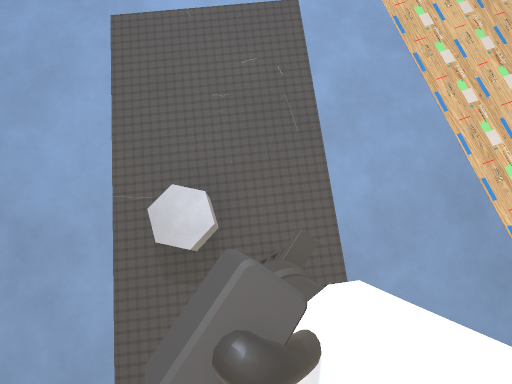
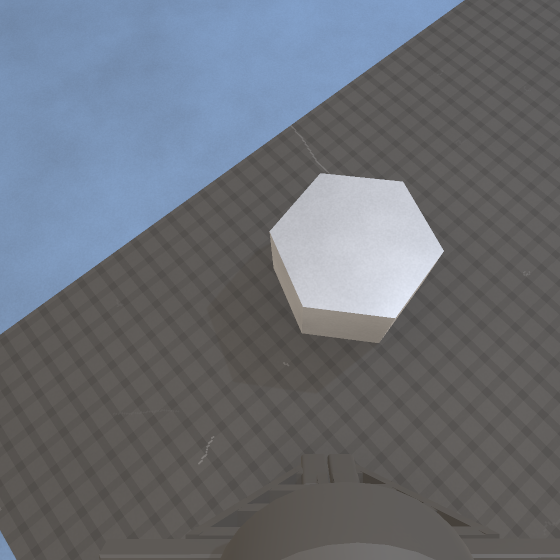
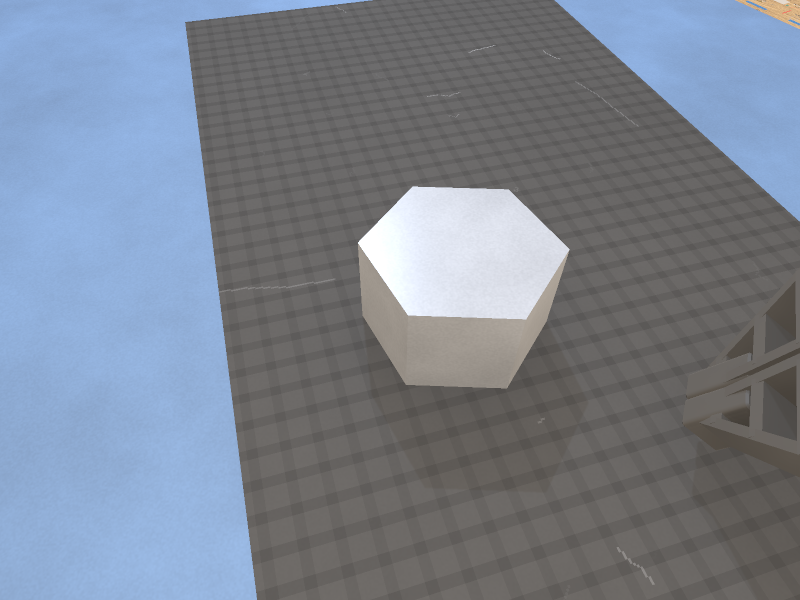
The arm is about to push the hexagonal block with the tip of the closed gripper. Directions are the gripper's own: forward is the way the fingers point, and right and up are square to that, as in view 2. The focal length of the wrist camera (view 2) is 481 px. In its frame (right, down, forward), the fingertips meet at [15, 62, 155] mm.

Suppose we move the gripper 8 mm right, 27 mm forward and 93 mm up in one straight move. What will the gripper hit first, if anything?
The hexagonal block
